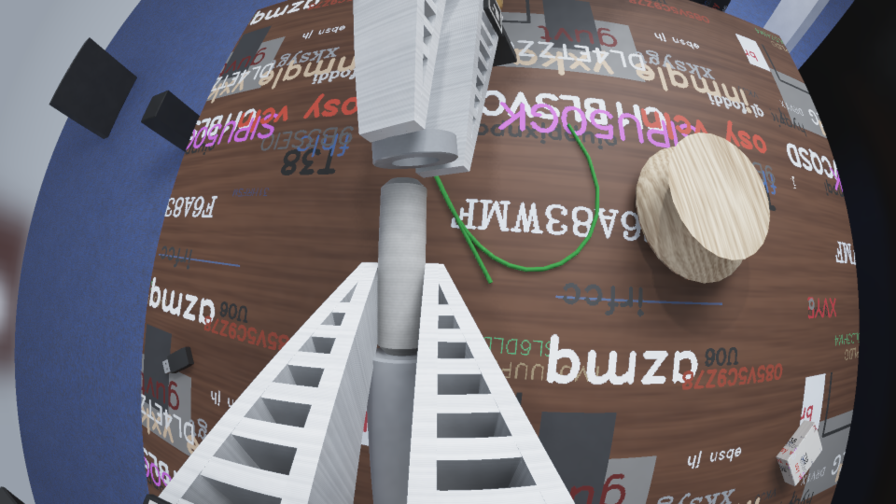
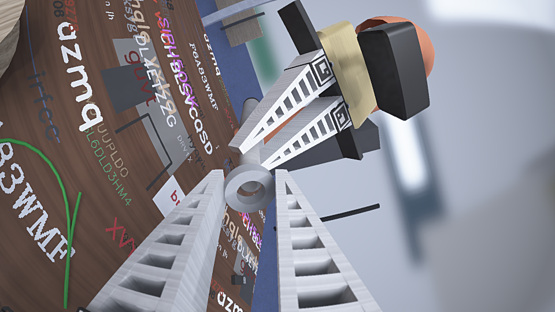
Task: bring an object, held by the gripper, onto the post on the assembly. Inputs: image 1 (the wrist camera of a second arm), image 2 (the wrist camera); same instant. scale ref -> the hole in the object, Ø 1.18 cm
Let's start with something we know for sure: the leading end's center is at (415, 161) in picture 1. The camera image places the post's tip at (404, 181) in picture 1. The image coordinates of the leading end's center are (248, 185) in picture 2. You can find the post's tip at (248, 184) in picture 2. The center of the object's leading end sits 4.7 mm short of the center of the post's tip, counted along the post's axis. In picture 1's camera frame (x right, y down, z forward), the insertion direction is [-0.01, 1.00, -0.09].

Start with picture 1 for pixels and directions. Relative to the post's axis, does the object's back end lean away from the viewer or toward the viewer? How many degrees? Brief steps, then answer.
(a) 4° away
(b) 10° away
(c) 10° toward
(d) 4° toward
Leading end at (415, 161)
10 mm back along its center line: (413, 123)
If it were straight, that would be at (417, 125)
The difference has a component of 2.9 px toward the viewer
At about 1.72 px/mm, that's 2.9 / 1.72 = 1.7 mm
Its back end leans asin(1.7 / 10) = 10° that way, so its leading end points away from the viewer
Answer: c
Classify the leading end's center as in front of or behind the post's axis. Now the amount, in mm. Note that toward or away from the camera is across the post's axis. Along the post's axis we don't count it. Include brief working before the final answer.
Picture 1: leading end at (415, 161), post at (404, 181)
Picture 2: leading end at (248, 185), post at (248, 184)
Let g be the gap along the axis, d the offset away from picture 1's camera, and s the offset to the right in picture 1
s ≈ 2.6 mm
In picture 1 it looks 5.0 mm out along the axis: 0.96 g - 0.29 d = 5.0
In picture 2 it looks -0.2 mm across the axis (right is positive): -0.79 d - 0.61 s = -0.2
Solving: g = 4.7 mm, d = -1.8 mm
Answer: 1.8 mm in front
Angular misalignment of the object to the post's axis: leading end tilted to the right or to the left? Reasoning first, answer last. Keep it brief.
Leading end at (415, 161)
10 mm back along its center line: (413, 123)
If it were straight, that would be at (417, 125)
The difference has a component of 4.3 px to the left
At about 3.96 px/mm, that's 4.3 / 3.96 = 1.1 mm
Its back end leans asin(1.1 / 10) = 6° that way, so its leading end points to the right
Answer: Right
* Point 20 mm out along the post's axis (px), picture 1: (407, 110)
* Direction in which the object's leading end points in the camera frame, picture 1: [0.08, 0.99, 0.10]
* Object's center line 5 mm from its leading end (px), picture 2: (250, 192)
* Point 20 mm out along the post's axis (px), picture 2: (248, 216)
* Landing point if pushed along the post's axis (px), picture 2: (248, 179)
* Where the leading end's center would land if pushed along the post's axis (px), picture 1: (415, 179)
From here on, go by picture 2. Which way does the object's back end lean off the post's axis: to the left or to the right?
Right
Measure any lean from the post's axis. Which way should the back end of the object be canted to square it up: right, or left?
It should be canted left.
